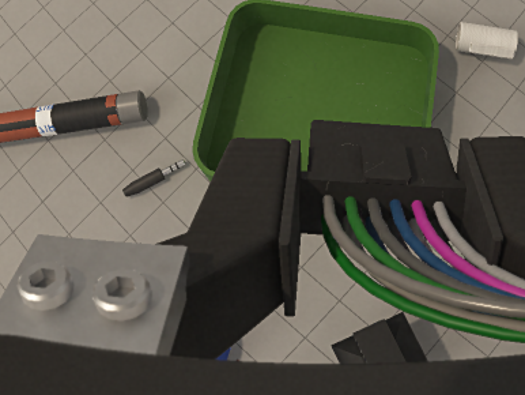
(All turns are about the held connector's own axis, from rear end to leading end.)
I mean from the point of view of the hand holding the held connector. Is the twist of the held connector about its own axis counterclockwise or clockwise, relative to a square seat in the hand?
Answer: Clockwise

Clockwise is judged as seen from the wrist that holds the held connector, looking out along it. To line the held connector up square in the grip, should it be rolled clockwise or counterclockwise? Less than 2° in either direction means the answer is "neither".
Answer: Counterclockwise

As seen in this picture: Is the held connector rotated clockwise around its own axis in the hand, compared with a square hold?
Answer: Yes
